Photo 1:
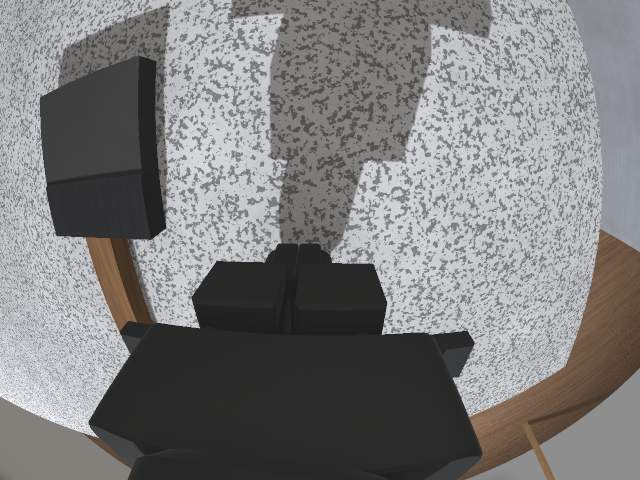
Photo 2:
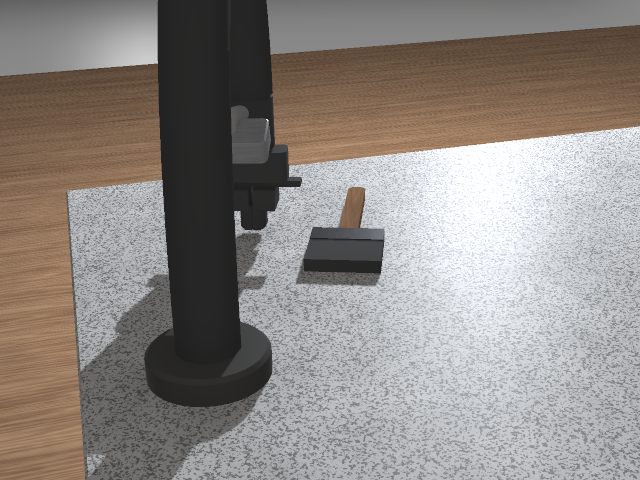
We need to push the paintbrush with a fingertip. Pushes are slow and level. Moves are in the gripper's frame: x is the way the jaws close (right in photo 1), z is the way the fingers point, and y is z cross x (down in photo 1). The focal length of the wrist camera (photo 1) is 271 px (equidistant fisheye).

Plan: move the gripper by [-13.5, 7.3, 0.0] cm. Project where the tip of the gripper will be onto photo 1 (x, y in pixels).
[108, 355]

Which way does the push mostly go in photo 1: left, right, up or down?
left

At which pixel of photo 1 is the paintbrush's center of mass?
[102, 224]

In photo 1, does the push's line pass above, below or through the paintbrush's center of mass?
Below it

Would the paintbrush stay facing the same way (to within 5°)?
No.
